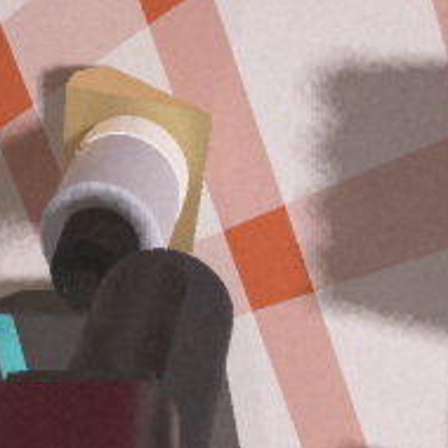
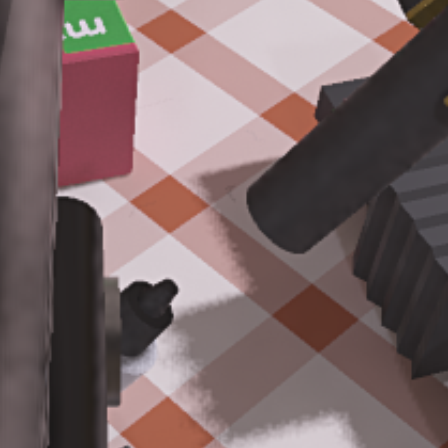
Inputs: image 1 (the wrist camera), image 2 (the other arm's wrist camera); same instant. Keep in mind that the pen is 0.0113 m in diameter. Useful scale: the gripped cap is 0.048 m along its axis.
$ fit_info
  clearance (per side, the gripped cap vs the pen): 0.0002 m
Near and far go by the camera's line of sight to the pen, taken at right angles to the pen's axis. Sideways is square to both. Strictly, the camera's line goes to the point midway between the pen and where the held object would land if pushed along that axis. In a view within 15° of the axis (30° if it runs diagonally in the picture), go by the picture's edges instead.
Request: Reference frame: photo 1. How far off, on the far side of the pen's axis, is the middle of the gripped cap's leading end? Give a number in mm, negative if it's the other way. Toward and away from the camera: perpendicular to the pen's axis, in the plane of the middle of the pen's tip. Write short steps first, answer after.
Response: Photo 1: leading end at (165, 312), pen at (77, 297)
Photo 2: leading end at (278, 218), pen at (171, 286)
Let g be the gap along the axis, d the offset away from photo 1's camera, and s the offset to the right in photo 1
s ≈ 10.2 mm
In photo 1 it looks -2.8 mm out along the axis: 0.52 g + 0.85 d - 0.06 s = -2.8
In photo 2 it looks 21.8 mm out along the axis: 0.81 g - 0.52 d + 0.26 s = 21.8
Solving: g = 15.8 mm, d = -12.2 mm
Answer: -12.2
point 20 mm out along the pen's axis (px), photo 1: (40, 382)
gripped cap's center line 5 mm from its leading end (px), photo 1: (158, 335)
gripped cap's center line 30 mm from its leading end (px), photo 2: (406, 108)
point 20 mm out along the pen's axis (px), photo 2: (246, 219)
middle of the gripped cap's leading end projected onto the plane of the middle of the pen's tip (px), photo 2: (220, 268)
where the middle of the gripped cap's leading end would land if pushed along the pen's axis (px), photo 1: (184, 248)
